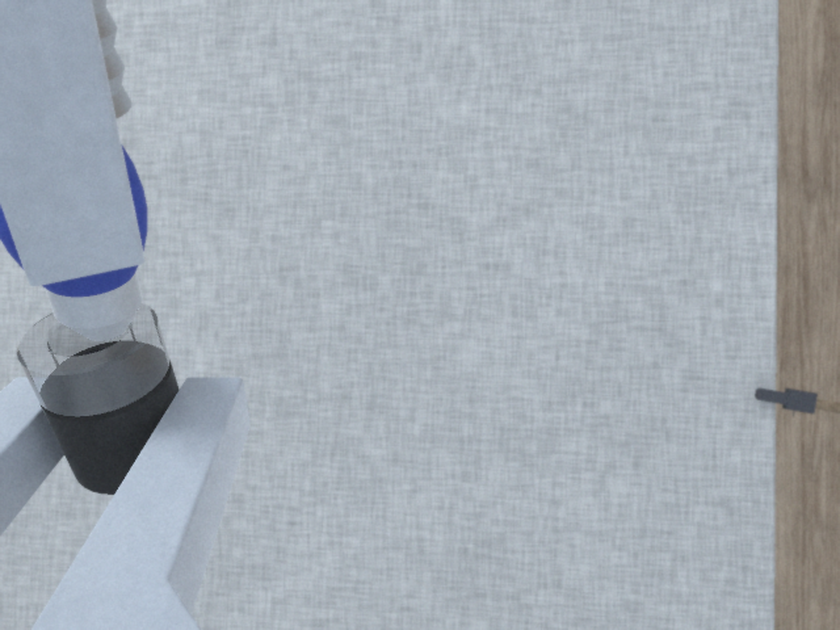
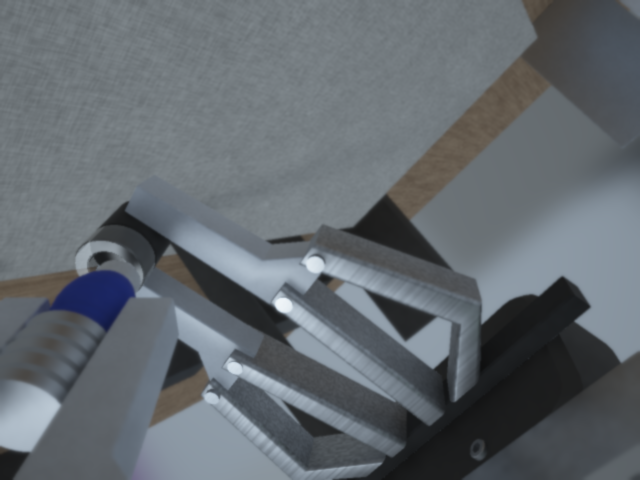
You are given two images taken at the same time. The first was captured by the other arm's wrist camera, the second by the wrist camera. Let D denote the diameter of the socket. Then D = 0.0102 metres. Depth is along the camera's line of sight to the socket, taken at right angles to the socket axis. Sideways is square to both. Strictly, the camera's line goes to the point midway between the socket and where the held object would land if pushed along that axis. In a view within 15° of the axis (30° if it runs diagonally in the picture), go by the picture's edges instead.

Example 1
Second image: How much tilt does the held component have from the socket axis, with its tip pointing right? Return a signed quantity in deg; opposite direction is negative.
-0.4

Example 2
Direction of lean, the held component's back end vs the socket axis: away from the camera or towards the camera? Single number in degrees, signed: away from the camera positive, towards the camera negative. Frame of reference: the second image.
-4.7

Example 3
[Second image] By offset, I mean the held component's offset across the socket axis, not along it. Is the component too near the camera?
Yes

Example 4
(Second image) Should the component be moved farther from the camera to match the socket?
Yes

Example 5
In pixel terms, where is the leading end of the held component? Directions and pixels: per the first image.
[105, 328]

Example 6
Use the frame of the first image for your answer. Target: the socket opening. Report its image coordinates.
[88, 331]

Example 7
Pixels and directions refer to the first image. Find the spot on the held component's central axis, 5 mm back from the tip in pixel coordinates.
[96, 296]

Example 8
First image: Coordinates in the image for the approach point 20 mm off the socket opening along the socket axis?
[35, 191]

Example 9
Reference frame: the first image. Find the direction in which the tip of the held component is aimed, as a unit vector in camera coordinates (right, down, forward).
[-0.08, 0.81, 0.59]

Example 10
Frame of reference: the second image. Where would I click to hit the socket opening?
[109, 270]

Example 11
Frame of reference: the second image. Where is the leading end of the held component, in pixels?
[124, 270]

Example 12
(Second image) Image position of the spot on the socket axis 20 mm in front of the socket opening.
[66, 322]

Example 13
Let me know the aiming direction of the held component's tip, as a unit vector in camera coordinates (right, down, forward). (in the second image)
[-0.01, -0.44, 0.90]

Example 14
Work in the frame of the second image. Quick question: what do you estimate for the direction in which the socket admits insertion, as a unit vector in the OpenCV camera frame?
[0.05, -0.49, 0.87]

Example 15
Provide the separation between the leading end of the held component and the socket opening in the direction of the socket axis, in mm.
3.0 mm

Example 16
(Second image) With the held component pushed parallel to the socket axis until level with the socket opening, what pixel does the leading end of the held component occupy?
[130, 263]

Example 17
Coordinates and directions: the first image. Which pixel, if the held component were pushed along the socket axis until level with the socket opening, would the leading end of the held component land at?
[112, 347]

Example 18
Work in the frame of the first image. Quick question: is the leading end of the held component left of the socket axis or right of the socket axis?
Right

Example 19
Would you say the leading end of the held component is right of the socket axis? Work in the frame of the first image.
Yes
